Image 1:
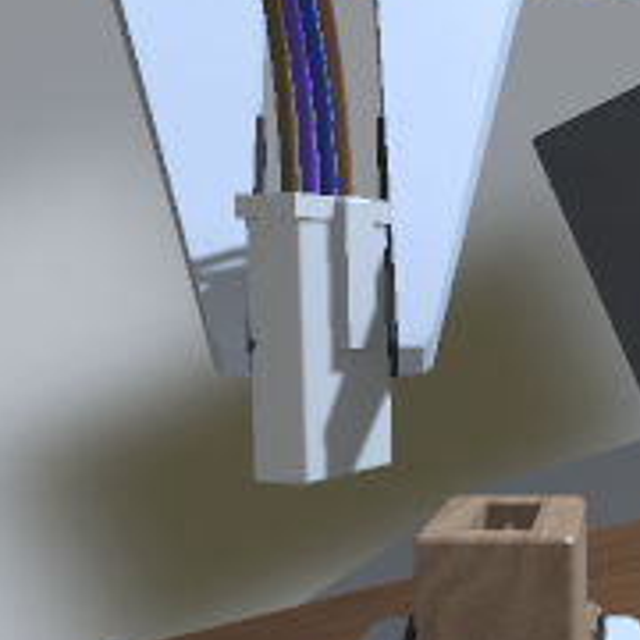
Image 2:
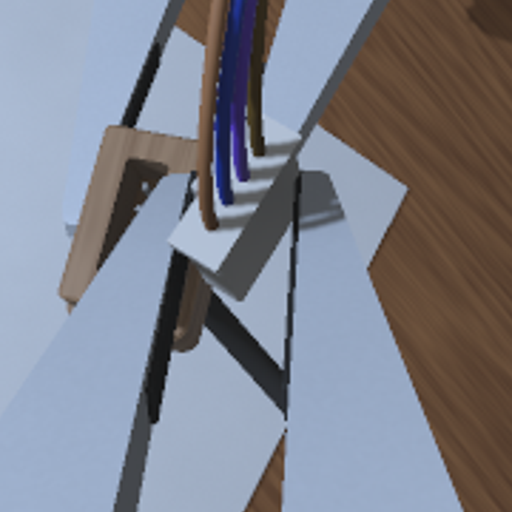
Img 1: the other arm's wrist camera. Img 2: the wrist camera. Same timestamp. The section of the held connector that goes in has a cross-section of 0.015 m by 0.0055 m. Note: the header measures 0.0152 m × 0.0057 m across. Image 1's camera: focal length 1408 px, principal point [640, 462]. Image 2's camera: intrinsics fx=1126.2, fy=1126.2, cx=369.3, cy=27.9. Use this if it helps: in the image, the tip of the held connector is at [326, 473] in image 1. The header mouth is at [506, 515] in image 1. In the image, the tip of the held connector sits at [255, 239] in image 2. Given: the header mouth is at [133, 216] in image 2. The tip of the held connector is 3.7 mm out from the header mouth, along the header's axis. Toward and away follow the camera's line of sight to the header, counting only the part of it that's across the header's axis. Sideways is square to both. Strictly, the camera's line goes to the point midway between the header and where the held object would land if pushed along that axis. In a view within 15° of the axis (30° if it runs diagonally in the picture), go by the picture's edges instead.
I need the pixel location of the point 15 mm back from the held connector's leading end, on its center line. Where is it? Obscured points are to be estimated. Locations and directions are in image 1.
[321, 309]
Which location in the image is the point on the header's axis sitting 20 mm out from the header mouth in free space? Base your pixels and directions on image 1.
[503, 295]
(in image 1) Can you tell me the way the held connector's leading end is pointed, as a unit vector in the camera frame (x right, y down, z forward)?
[0.00, 0.99, 0.13]
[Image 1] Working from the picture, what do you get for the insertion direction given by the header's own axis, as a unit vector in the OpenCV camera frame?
[0.00, 0.99, 0.13]
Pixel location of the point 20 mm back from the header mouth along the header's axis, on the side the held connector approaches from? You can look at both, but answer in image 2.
[100, 174]
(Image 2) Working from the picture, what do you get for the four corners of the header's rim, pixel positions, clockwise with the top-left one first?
[127, 156], [170, 164], [139, 279], [95, 271]
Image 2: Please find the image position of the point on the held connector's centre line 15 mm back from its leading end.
[244, 210]
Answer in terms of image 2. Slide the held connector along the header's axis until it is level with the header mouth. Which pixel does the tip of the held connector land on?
[258, 246]
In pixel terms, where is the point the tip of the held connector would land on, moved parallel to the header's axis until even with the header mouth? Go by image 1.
[327, 513]
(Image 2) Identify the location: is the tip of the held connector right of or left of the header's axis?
Right
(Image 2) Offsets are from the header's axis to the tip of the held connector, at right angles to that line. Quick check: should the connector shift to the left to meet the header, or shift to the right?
It should shift to the left.
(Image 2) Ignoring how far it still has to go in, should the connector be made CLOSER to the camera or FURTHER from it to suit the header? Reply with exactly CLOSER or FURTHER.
FURTHER
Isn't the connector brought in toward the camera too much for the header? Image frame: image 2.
Yes
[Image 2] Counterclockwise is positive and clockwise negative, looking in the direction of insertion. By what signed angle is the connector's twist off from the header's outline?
-20°
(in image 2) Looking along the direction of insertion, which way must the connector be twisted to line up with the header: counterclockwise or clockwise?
counterclockwise
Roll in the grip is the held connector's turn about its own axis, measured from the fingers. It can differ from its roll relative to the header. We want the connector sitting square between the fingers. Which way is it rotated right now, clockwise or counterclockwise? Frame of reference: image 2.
Right now it's rotated clockwise, by 32°.
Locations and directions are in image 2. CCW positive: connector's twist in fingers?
-32°
